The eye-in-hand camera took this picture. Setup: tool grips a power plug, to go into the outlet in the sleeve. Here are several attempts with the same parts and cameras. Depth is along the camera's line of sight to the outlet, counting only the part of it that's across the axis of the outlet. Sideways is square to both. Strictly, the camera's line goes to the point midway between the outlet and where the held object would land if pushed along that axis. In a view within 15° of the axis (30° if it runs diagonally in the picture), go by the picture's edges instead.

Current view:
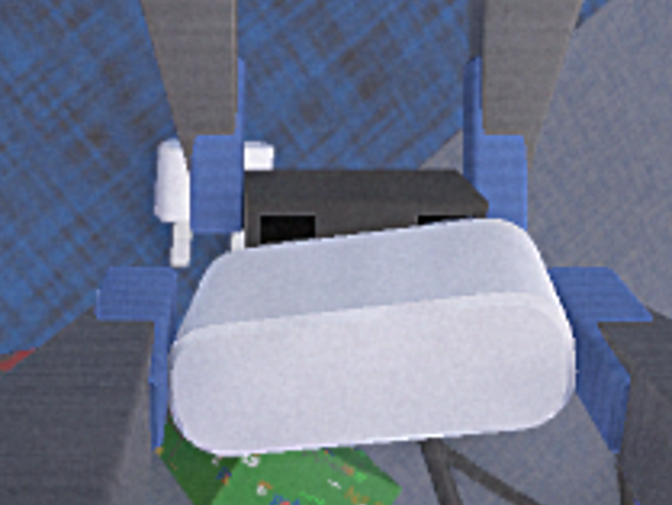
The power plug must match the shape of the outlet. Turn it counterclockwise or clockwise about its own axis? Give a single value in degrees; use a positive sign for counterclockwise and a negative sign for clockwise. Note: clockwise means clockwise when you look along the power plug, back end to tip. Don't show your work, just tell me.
-9.9
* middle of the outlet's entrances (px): (365, 234)
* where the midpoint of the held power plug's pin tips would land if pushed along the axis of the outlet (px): (363, 231)

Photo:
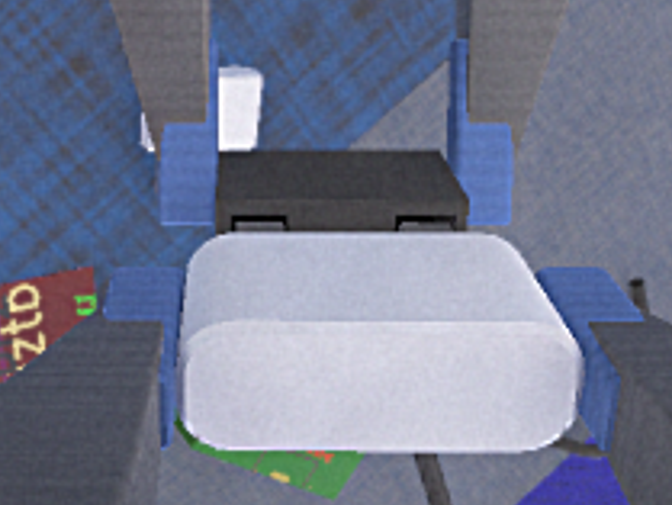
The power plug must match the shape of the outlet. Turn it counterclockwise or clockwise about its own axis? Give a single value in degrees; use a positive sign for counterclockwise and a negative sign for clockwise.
0.0
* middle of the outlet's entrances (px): (341, 234)
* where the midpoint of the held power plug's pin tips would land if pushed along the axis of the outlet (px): (341, 234)
